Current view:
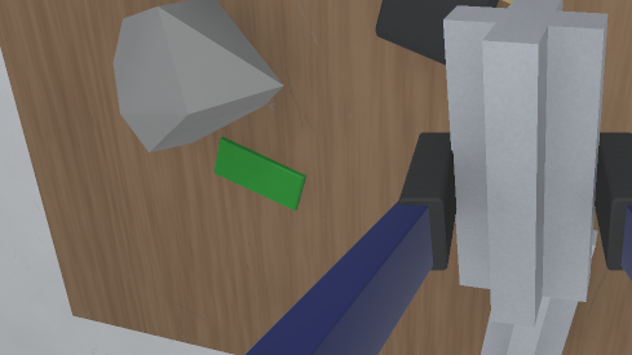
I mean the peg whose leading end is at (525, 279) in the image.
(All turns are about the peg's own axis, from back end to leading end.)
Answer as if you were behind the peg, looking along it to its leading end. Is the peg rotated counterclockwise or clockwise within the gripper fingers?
Clockwise

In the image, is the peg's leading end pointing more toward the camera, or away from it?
Away
